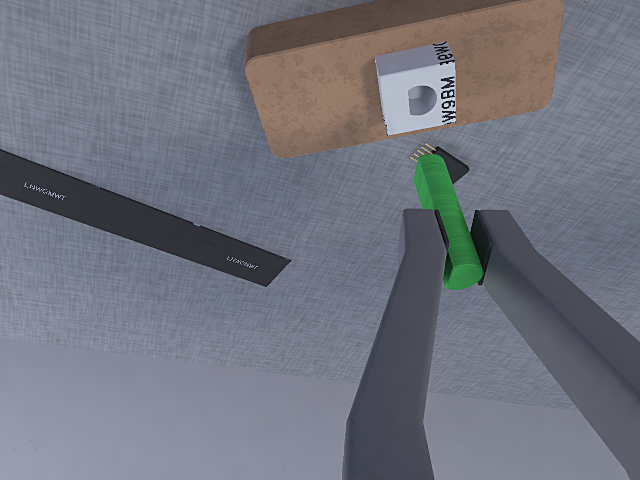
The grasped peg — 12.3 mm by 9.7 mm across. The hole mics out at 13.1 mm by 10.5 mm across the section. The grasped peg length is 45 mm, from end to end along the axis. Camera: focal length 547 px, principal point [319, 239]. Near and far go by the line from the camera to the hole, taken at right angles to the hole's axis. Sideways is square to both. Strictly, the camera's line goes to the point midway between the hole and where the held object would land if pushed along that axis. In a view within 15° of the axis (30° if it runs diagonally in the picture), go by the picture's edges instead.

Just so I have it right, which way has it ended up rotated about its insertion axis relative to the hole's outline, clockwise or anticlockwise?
Clockwise
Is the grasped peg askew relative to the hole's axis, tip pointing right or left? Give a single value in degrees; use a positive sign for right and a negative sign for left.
-1
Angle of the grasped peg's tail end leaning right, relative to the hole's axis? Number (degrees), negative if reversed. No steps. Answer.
1
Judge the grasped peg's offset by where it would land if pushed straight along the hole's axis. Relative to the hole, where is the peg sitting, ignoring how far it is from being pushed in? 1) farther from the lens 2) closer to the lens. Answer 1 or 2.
1
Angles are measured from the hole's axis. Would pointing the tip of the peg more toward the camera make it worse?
Yes
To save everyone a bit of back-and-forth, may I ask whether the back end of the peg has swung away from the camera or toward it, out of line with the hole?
Away
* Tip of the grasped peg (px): [426, 167]
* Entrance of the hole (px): [419, 100]
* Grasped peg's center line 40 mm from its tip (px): [457, 263]
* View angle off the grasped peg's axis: 46 deg
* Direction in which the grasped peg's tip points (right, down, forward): [-0.10, -0.77, 0.63]
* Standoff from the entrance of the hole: 35.2 mm
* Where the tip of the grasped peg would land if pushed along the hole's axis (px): [409, 106]
